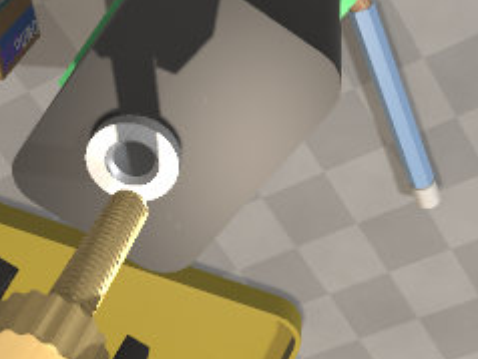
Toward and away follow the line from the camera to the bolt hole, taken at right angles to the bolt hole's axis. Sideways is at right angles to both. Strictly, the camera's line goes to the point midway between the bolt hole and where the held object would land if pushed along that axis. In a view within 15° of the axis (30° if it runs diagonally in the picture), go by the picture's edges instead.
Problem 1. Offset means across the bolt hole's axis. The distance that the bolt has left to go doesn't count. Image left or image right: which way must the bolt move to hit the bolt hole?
Image left

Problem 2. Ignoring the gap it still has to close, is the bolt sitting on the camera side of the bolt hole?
No

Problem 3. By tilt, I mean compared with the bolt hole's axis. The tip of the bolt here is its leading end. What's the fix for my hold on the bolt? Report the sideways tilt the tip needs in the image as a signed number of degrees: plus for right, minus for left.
-7°
